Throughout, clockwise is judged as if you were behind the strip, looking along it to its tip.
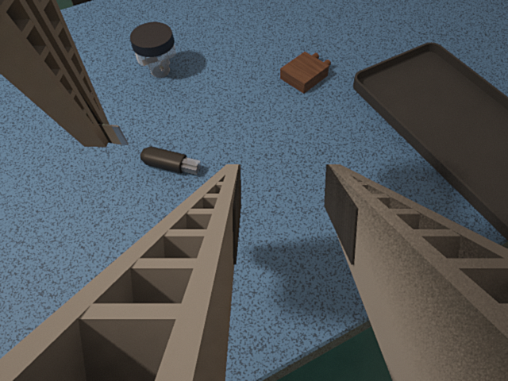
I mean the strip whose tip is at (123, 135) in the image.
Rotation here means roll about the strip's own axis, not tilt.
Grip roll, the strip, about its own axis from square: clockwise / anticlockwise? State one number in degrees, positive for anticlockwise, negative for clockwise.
4

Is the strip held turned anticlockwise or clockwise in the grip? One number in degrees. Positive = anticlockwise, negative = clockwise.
4
